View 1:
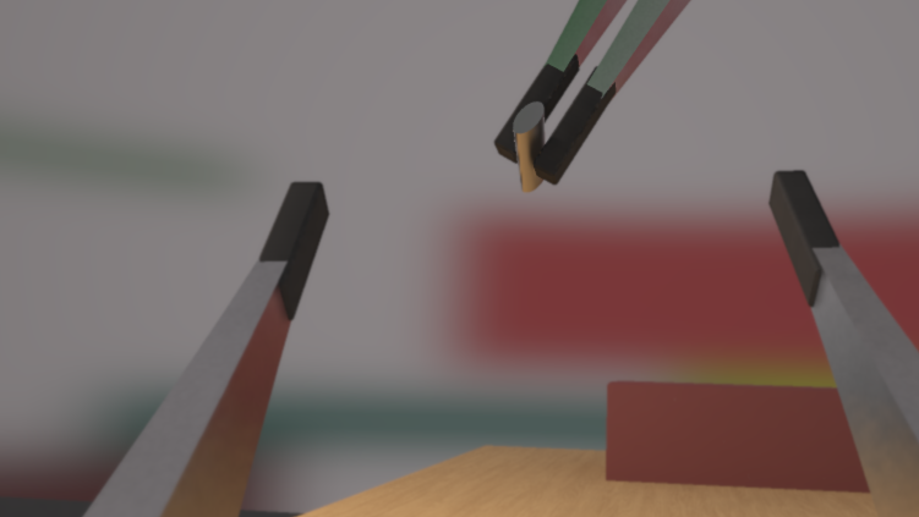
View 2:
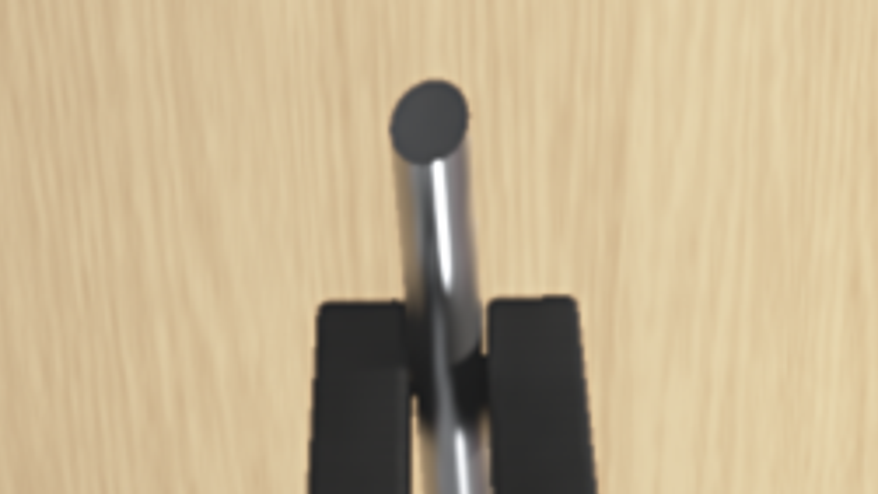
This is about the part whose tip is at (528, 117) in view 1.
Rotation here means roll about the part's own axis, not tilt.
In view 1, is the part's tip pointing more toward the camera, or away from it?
toward

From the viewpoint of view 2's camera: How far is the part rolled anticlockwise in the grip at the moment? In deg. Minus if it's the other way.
-5
